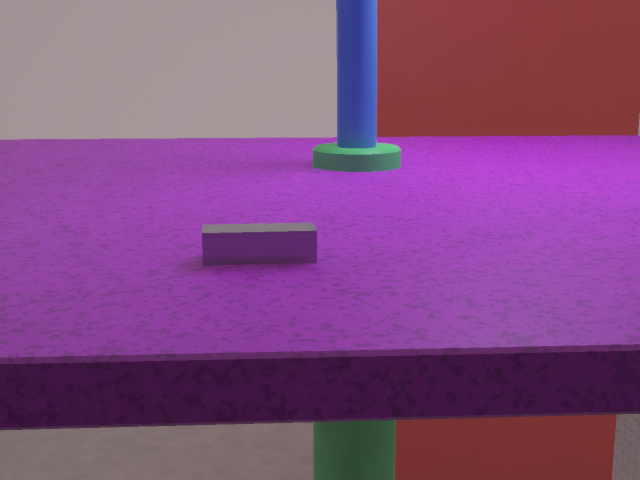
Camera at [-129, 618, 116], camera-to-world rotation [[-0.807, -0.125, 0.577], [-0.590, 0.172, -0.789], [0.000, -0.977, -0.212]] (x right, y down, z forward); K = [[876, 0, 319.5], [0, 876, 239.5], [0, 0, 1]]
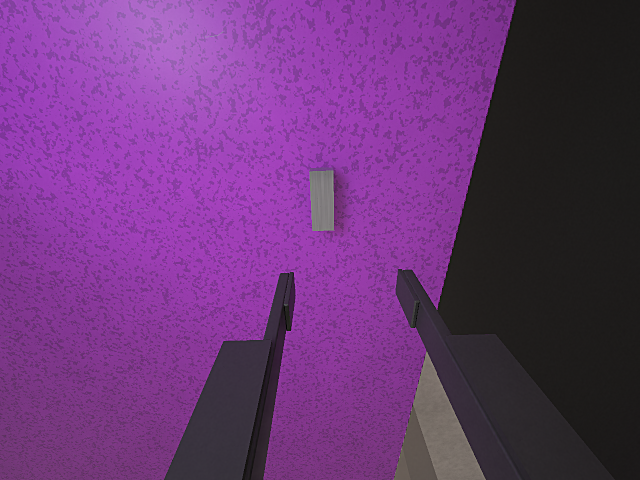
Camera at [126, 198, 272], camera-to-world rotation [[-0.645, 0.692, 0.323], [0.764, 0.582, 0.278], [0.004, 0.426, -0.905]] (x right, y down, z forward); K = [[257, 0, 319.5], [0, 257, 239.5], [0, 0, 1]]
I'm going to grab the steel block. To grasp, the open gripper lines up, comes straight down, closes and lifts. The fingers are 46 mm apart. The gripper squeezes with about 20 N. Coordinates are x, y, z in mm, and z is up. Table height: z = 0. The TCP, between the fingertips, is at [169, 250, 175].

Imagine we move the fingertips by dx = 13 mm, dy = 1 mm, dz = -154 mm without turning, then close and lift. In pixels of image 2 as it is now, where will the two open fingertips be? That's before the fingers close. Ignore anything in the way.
[300, 204] and [345, 203]

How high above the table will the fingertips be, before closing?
21 mm

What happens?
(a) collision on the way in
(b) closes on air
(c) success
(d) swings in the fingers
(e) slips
b

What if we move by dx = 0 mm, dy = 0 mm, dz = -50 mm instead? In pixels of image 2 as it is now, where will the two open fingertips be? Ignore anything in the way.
[301, 237] and [374, 235]

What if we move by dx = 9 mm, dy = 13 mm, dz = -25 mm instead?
[308, 280] and [389, 278]
